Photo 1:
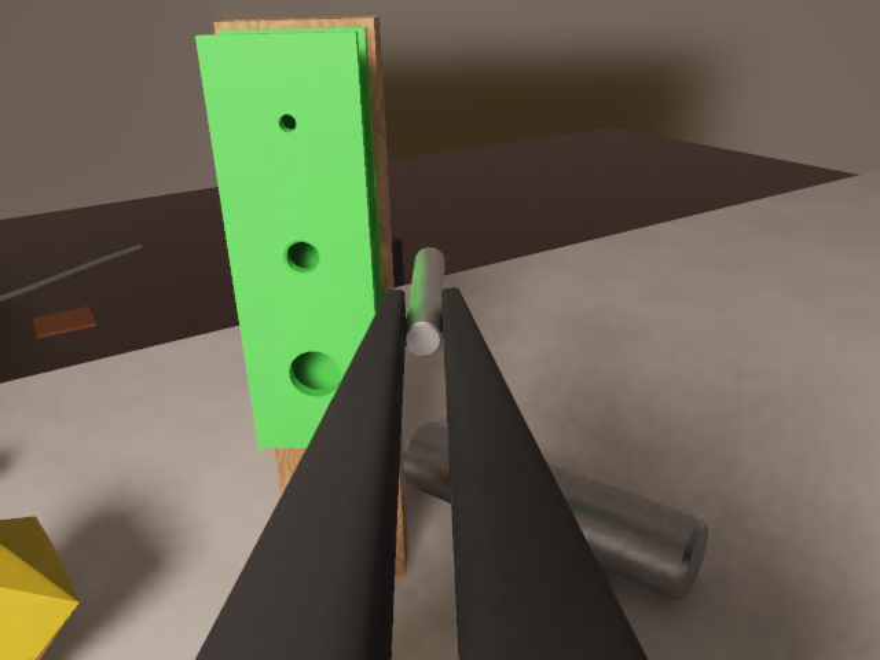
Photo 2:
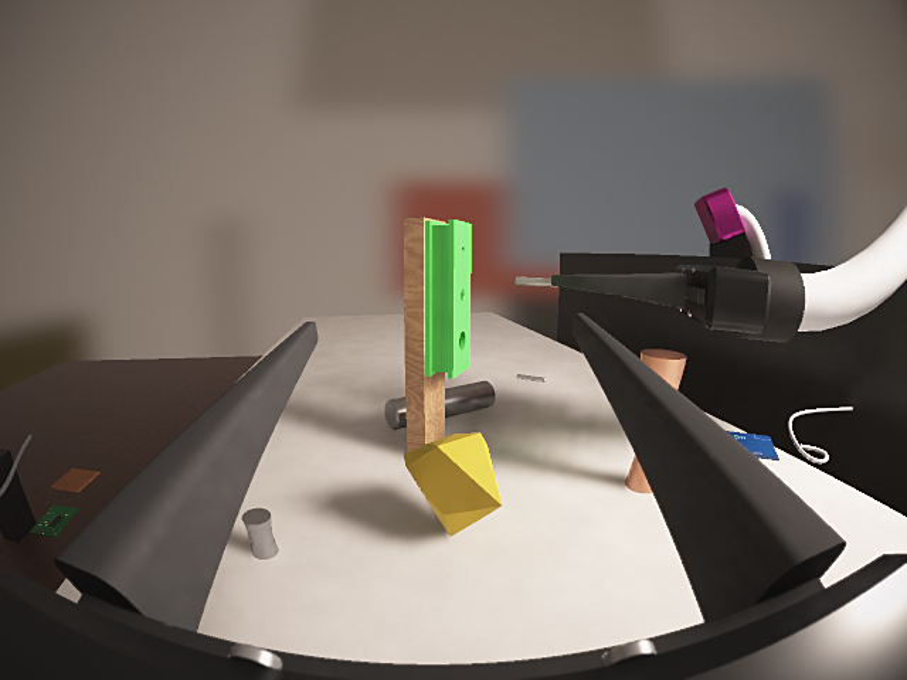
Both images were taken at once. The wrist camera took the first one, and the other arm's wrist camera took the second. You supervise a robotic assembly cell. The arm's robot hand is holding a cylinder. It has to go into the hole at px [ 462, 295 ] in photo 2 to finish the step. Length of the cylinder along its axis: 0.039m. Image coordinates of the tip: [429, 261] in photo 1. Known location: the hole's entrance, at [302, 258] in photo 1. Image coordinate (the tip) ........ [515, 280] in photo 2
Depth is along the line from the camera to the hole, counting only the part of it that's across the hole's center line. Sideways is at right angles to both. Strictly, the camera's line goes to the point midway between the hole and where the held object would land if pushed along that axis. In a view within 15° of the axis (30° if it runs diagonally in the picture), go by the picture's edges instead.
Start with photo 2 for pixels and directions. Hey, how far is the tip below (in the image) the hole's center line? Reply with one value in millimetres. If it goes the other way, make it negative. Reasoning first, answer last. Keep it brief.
Tip at [515, 280], hole at [462, 295]
Gap along the axis ≈ 32.2 mm
Pushed straight in, it lands at [477, 279]
Its miss has a component of 16.3 px toward the top of the picture
Scale that way ≈ 1.28 px/mm
Offset = 16.3 / 1.28 = 12.7 mm
Answer: -12.7
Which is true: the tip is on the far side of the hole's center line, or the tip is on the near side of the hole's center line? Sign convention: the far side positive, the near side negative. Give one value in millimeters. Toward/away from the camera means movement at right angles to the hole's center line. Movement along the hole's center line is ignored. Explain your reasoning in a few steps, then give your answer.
Photo 2: tip at [515, 280], hole at [462, 295]
Photo 1: tip at [429, 261], hole at [302, 258]
Let g be the gap along the axis, d the offset away from photo 2's camera, and s the offset downward in photo 2
s ≈ -12.7 mm
In photo 2 it looks 41.6 mm out along the axis: 0.94 g + 0.34 d + 0.01 s = 41.6
In photo 1 it looks 23.6 mm across the axis (right is positive): 0.88 d + 0.48 s = 23.6
Solving: g = 32.2 mm, d = 33.7 mm
Answer: +33.7
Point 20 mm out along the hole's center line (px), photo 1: [286, 286]
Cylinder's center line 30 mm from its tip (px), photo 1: [424, 318]
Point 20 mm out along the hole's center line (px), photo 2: [488, 296]
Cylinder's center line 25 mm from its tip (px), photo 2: [546, 282]
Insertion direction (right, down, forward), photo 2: [-0.93, -0.08, 0.35]
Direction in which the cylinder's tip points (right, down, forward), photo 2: [-0.93, -0.08, 0.35]
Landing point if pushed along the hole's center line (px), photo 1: [433, 217]
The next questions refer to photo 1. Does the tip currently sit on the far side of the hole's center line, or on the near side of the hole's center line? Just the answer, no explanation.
Near side
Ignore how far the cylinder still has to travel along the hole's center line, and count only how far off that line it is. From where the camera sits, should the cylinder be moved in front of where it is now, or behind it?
behind
